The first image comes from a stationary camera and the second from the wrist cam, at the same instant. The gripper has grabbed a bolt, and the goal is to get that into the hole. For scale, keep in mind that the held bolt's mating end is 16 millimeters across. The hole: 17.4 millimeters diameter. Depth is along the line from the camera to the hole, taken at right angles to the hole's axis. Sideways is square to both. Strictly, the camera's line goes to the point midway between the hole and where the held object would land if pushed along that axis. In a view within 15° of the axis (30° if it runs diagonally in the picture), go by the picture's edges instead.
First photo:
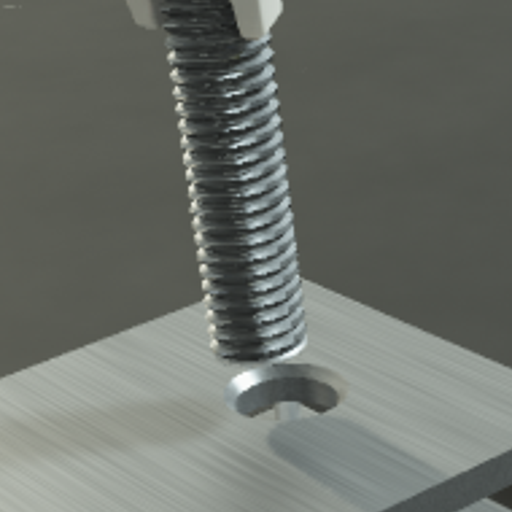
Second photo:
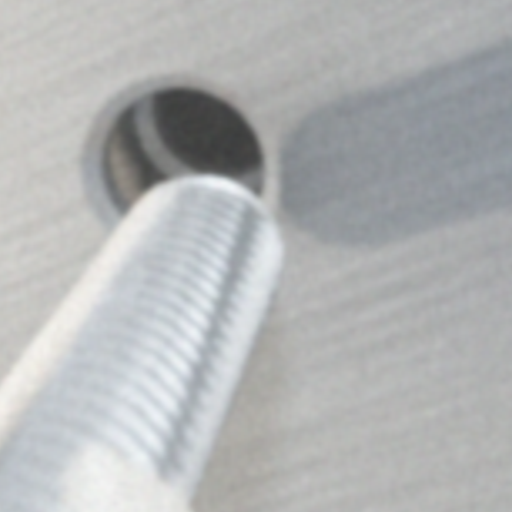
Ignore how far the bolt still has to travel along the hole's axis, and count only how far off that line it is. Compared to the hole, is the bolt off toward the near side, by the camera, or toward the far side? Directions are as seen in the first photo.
Toward the near side, 5.4 mm.
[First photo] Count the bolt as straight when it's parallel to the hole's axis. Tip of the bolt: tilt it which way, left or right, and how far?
3° to the left
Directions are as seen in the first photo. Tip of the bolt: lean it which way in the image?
Left
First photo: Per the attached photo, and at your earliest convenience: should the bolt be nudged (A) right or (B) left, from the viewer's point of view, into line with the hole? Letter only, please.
A
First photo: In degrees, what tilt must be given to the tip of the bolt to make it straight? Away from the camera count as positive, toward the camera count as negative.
+2°
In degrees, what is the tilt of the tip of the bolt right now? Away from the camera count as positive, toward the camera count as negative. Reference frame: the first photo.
-2°
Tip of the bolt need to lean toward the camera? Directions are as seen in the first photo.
No
